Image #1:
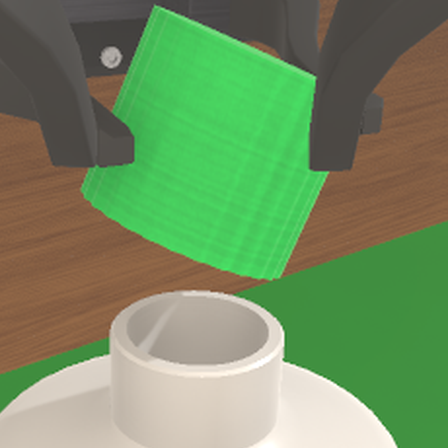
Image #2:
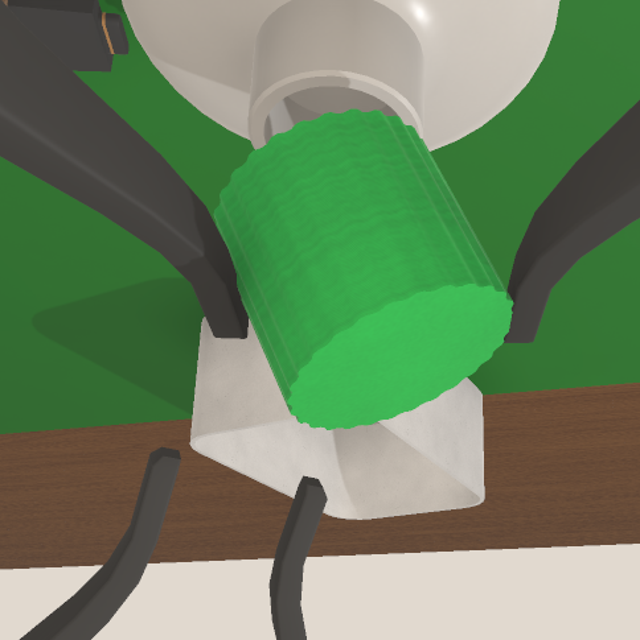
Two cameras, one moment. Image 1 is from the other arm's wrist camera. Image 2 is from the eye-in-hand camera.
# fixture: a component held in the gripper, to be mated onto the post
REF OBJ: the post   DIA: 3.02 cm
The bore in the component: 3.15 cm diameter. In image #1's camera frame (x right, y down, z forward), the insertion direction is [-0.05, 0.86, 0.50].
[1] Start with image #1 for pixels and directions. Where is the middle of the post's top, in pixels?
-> (197, 328)
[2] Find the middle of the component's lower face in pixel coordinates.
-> (182, 230)
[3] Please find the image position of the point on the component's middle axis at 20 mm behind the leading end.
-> (229, 121)
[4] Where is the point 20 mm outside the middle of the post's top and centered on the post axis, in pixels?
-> (202, 222)
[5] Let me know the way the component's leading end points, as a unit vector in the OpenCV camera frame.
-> [-0.40, 0.88, 0.26]
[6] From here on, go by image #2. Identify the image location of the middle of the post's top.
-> (336, 139)
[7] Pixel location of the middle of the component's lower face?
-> (323, 201)
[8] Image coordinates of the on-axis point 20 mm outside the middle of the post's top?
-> (331, 239)
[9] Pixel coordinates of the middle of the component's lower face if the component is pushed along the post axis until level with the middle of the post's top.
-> (327, 117)
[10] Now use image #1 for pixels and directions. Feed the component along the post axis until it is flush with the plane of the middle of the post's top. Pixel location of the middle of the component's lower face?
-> (179, 316)
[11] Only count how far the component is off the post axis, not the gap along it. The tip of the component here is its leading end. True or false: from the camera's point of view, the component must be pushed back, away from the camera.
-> False
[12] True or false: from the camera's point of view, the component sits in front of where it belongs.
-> False
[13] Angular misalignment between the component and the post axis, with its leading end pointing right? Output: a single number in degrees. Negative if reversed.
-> -21
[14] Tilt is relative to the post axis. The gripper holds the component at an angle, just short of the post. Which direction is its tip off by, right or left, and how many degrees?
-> Left, 21 degrees
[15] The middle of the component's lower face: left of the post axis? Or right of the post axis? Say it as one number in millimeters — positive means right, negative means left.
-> -3.2
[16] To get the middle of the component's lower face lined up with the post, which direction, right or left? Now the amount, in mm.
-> 3.2 mm right
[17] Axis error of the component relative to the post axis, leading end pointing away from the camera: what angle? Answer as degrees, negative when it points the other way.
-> -13
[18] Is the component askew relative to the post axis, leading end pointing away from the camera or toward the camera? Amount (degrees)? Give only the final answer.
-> 13 degrees toward
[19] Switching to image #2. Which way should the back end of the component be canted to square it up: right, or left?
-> It should be canted left.
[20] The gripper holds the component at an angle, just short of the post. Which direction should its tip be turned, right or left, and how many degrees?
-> Right, 24 degrees
